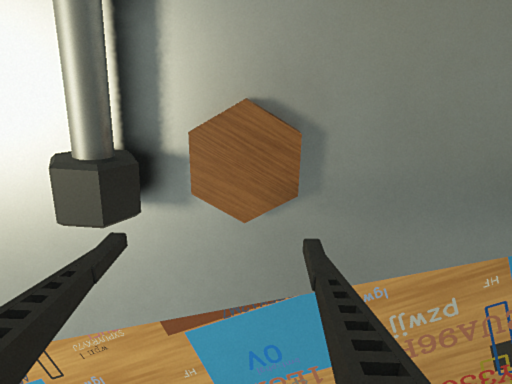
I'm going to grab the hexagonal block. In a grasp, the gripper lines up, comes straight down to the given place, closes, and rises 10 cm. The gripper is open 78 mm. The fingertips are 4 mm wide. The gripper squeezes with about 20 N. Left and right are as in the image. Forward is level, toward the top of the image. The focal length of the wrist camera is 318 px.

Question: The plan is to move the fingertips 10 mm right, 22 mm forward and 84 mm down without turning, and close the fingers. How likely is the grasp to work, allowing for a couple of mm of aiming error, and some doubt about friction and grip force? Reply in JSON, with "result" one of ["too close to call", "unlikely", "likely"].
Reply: {"result": "likely"}

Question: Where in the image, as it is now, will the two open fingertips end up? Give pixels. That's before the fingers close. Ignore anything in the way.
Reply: (187, 153) and (303, 156)

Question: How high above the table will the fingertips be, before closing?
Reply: 8 mm
